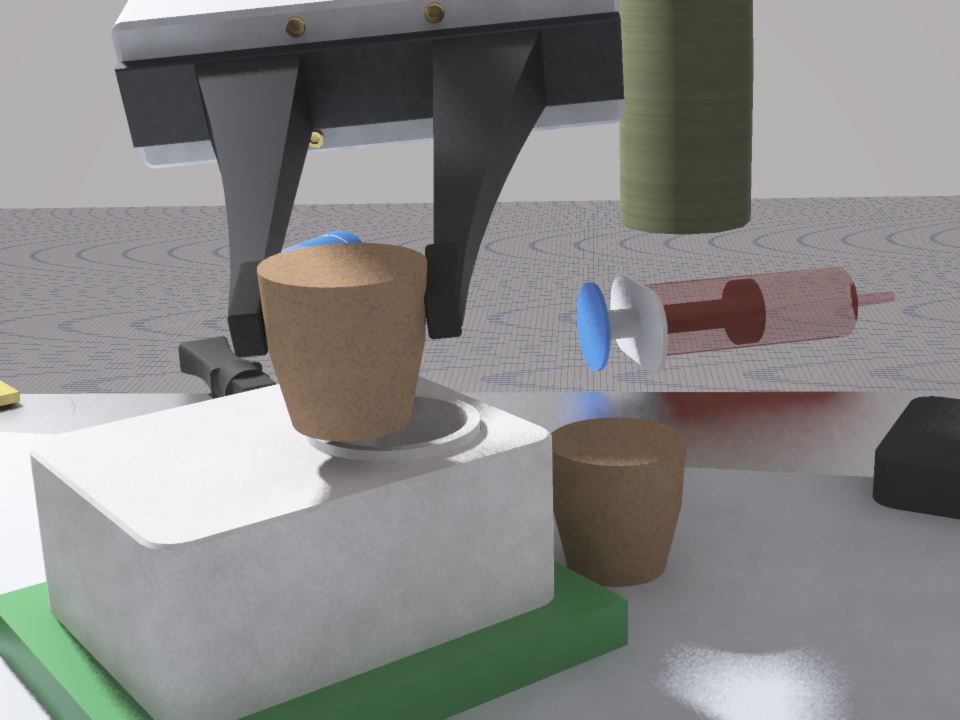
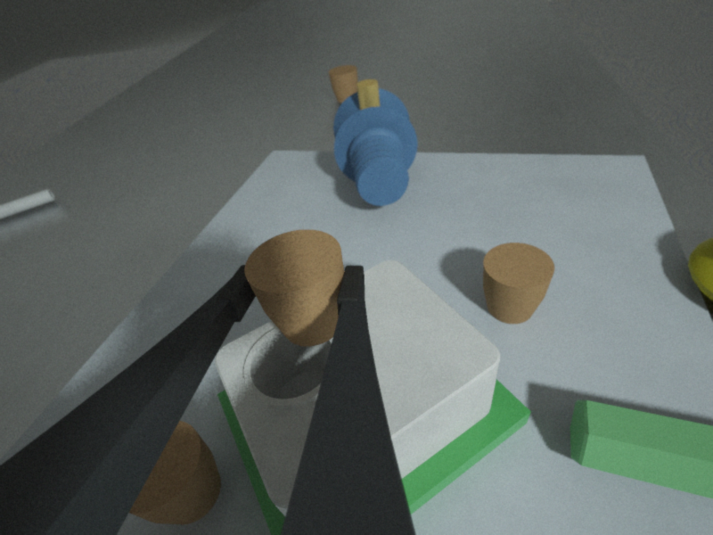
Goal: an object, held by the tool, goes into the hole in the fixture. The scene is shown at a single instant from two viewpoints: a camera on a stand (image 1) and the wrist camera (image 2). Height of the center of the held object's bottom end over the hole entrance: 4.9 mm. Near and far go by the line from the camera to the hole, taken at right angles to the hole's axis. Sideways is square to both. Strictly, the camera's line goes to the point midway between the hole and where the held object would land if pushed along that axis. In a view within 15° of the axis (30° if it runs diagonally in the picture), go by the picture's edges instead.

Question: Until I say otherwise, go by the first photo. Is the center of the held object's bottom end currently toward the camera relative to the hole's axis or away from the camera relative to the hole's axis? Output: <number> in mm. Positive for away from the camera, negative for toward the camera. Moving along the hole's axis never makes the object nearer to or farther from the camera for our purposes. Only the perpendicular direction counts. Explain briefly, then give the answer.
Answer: The first photo: leading end at (351, 418), hole at (392, 420)
The second photo: leading end at (313, 321), hole at (292, 360)
Let g be the gap along the axis, d the offset away from the first photo's camera, and s the offset to the right in the first photo
s ≈ -7.7 mm
In the first photo it looks 0.6 mm out along the axis: 0.94 g + 0.33 d = 0.6
In the second photo it looks 8.9 mm out along the axis: 0.62 g - 0.71 d + 0.34 s = 8.9
Solving: g = 4.8 mm, d = -12.0 mm
So: -12.0
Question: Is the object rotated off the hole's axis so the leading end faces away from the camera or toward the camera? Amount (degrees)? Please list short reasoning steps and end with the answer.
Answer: Leading end at (351, 418)
20 mm back along its center line: (345, 314)
If it were straight, that would be at (345, 313)
The difference has a component of 1.0 px toward the camera
At about 1.45 px/mm, that's 1.0 / 1.45 = 0.7 mm
Its rear end leans asin(0.7 / 20) = 2° that way, so its leading end points away from the camera
So: away, 2 deg
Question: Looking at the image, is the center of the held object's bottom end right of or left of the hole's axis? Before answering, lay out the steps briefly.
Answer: Leading end at (351, 418), hole at (392, 420)
Gap along the axis ≈ 4.9 mm
Pushed straight in, it lands at (353, 443)
Its miss has a component of 41.2 px left
Scale that way ≈ 5.33 px/mm
Offset = 41.2 / 5.33 = 7.7 mm
So: left
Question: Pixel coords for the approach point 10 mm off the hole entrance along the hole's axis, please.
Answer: (390, 370)
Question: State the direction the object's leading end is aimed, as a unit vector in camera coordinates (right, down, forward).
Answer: [0.03, 0.94, 0.33]
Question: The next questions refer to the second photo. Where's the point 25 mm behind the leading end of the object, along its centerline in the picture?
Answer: (296, 268)
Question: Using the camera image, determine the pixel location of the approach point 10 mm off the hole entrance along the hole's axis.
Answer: (284, 342)
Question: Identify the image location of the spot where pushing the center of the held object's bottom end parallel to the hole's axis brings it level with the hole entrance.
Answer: (316, 330)
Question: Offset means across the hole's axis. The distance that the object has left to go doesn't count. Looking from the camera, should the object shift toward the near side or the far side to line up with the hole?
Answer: Near side
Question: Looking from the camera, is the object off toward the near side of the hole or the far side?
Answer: Far side
